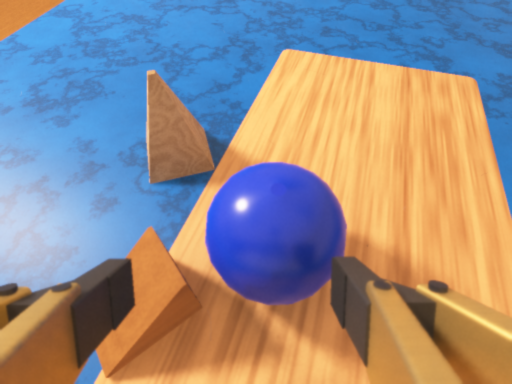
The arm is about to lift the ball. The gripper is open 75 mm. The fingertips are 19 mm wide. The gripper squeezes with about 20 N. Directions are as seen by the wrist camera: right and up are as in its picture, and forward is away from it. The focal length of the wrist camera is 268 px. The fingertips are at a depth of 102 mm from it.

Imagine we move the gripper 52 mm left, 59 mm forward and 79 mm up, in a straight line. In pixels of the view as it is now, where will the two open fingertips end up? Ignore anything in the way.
(91, 117) and (216, 115)

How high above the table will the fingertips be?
59 mm

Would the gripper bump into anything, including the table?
Yes.
